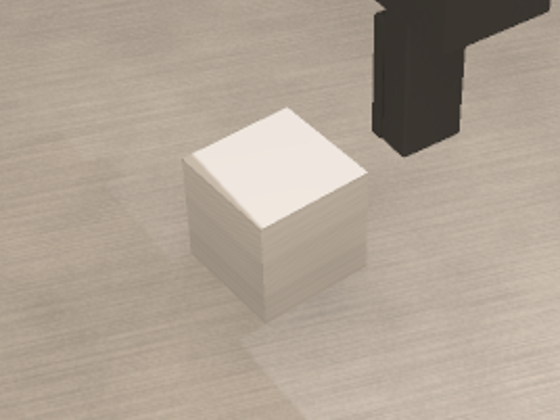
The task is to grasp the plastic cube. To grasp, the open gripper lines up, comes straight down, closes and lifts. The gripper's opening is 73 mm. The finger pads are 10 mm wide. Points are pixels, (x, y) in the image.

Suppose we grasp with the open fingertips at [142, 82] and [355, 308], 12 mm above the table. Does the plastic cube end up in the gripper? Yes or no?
Yes
